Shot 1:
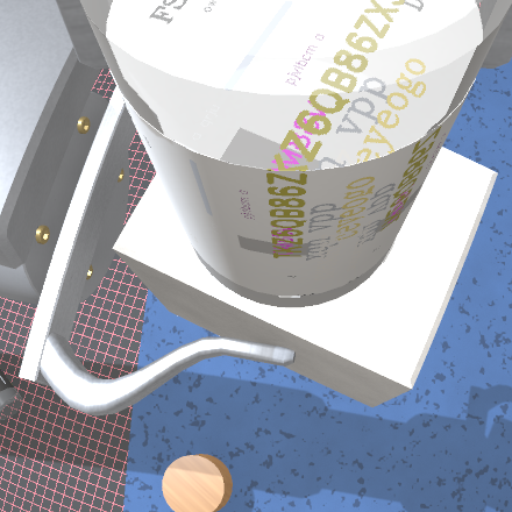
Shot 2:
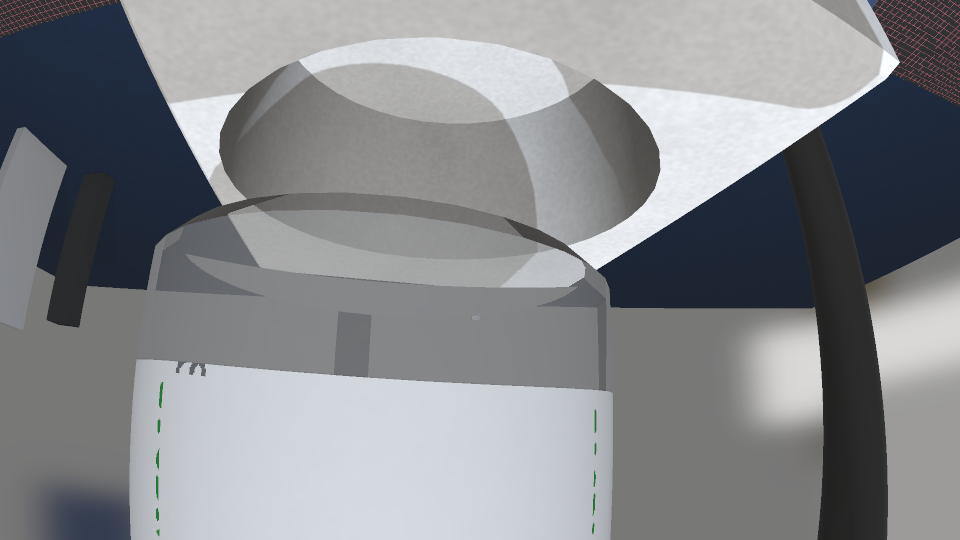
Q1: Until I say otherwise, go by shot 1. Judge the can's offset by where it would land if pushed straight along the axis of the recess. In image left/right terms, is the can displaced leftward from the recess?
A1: Yes
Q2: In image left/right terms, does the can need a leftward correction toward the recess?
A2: No
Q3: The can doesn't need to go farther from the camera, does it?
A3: Yes, it does.
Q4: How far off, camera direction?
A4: 5 mm too close to the camera.
